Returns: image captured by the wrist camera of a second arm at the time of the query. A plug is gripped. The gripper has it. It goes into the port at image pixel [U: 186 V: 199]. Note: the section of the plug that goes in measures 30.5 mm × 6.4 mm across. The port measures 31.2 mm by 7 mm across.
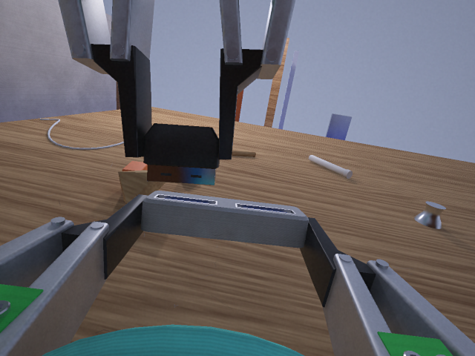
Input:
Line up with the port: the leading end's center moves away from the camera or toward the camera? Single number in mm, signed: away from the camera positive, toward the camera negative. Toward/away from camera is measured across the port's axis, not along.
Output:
15.0
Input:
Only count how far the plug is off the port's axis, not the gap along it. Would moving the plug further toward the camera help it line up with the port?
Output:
No
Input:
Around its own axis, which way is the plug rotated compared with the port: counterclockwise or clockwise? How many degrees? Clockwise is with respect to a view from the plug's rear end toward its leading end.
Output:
2.1° clockwise
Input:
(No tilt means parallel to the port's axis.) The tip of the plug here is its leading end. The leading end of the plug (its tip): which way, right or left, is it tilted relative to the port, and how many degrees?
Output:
Right, 3.3°
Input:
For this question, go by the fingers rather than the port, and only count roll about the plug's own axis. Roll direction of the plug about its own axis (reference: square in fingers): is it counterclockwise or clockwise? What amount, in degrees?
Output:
0.1° counterclockwise
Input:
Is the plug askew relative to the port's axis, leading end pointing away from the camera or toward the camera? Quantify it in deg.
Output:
2.1° toward
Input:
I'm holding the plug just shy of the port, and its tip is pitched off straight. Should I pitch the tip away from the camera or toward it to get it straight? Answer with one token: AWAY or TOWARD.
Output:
AWAY
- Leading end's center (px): (182, 182)
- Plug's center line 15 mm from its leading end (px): (183, 150)
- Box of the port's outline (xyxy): [155, 194, 216, 204]
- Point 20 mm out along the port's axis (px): (190, 162)
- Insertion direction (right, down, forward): [-0.13, 0.98, 0.14]
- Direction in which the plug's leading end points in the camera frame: [-0.07, 0.99, 0.11]
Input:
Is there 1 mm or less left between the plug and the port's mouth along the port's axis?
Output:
No
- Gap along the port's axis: 11.7 mm
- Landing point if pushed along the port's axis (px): (179, 206)
